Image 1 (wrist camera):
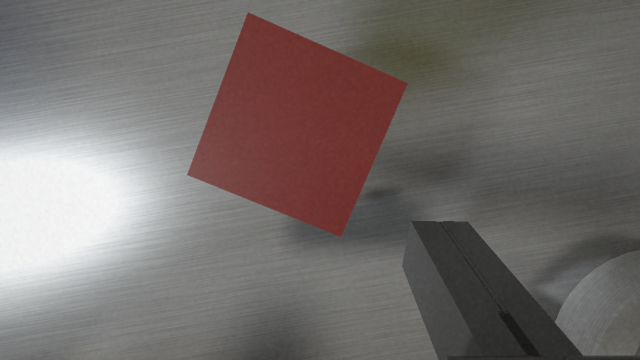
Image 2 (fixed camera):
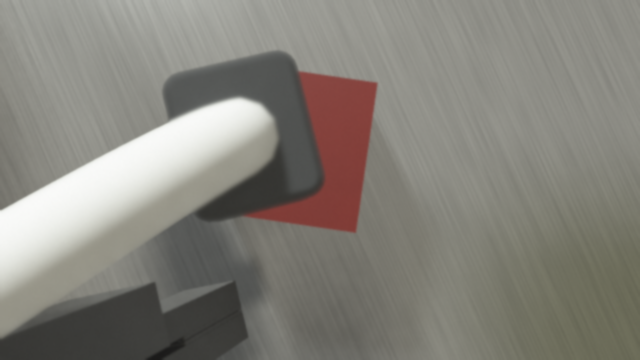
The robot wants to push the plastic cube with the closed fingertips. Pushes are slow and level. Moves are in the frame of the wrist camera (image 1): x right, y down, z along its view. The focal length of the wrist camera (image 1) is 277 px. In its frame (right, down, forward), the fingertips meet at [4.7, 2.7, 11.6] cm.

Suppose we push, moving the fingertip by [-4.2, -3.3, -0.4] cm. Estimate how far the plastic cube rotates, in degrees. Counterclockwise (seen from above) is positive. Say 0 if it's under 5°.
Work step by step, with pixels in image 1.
The push goes from [433, 244] to [334, 164].
In image 1, it goes mostly left.
The center of mass is at [300, 134].
The push's line passes through the center of mass.
Pushing left, through the center of mass, slides it with almost no turn.
Answer: 0
